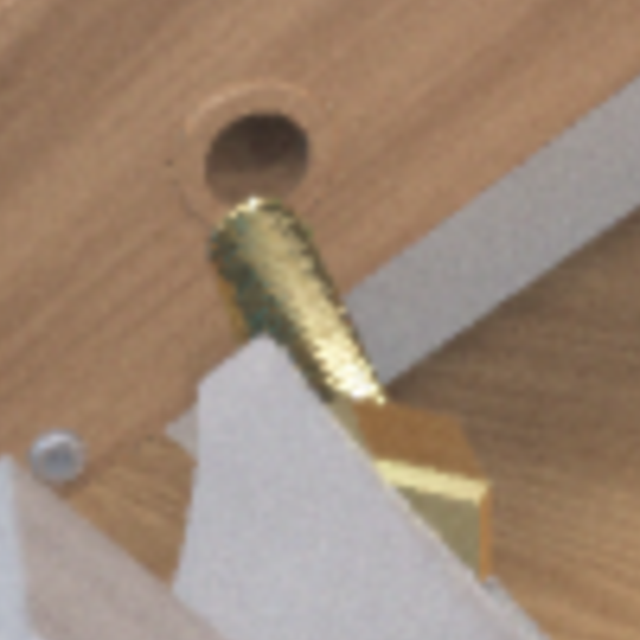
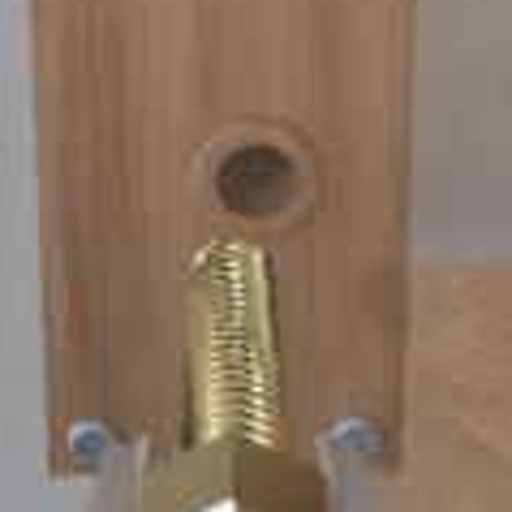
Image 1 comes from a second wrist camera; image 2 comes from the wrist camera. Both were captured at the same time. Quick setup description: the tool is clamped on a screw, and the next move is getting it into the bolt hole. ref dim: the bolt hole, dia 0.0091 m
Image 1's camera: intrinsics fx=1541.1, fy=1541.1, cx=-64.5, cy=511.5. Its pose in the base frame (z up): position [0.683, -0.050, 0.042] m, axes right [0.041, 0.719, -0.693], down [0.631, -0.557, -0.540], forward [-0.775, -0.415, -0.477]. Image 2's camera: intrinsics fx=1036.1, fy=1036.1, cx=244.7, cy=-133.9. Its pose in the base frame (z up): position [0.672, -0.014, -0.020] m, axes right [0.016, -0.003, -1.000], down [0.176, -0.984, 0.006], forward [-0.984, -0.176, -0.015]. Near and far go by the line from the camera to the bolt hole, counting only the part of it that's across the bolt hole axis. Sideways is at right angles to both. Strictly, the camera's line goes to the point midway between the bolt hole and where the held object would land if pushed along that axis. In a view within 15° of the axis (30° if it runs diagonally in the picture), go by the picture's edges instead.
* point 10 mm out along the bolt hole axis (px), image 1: (283, 219)
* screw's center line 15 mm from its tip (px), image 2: (233, 374)
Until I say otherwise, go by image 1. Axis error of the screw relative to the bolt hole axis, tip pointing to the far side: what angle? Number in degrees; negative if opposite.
0
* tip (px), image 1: (257, 243)
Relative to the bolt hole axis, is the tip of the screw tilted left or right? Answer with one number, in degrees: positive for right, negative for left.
0
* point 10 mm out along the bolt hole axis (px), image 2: (259, 228)
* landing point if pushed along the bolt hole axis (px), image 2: (233, 197)
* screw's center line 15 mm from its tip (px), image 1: (300, 351)
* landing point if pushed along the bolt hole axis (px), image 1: (222, 155)
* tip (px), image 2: (234, 271)
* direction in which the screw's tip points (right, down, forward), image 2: [-0.01, -0.18, 0.98]
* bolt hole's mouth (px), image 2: (256, 181)
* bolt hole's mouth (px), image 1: (257, 162)
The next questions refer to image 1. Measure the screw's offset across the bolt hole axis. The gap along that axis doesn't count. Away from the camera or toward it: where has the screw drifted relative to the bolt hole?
Toward it
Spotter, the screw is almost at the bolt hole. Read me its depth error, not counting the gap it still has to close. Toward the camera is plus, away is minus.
+2.0 mm
